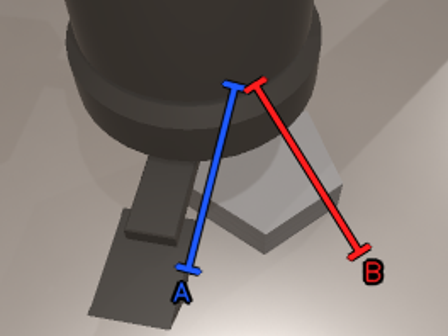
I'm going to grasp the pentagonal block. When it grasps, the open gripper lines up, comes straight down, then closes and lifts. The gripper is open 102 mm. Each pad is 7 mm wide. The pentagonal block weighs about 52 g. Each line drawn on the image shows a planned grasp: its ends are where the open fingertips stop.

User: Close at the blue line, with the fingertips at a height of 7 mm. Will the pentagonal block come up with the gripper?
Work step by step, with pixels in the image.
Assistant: Open fingertips: (188, 269) and (235, 86)
Way in: clear.
The fingers overlap it by 12 mm from their tips.
Width at the pads: 47 mm
Once gripped, the pads press on it about 20° from head-on.
Weight: about 52 g
Center of mass: (263, 174), 24 mm horizontally from the middle of where it's gripped
The pads can hold that.
Answer: Yes
